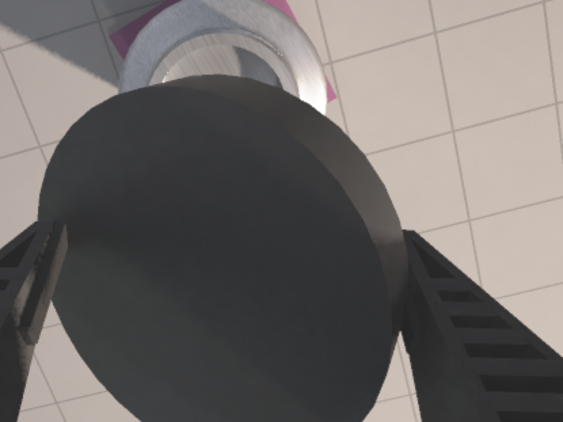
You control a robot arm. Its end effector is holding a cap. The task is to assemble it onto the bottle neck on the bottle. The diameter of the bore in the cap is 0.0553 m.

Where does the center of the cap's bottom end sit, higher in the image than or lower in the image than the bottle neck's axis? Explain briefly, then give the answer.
Leading end at (225, 247), bottle neck at (221, 110)
Gap along the axis ≈ 88.8 mm
Pushed straight on, it lands at (227, 119)
Its miss has a component of 9.1 px down in the image
Scale that way ≈ 2.88 px/mm
Offset = 9.1 / 2.88 = 3.2 mm
Answer: lower
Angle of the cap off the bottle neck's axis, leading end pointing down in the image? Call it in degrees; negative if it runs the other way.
1
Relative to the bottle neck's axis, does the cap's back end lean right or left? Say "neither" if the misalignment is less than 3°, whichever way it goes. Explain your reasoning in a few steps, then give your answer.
Leading end at (225, 247)
10 mm back along its center line: (195, 274)
If it were straight, that would be at (225, 280)
The difference has a component of 29.4 px left
At about 6.52 px/mm, that's 29.4 / 6.52 = 4.5 mm
Its back end leans asin(4.5 / 10) = 27° that way, so its leading end points right
Answer: left
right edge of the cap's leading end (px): (408, 292)
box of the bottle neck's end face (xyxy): [146, 33, 297, 180]
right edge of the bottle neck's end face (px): (297, 110)
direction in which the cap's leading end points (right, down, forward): [0.47, -0.22, 0.86]
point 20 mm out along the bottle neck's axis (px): (220, 125)
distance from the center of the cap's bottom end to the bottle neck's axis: 3.7 mm
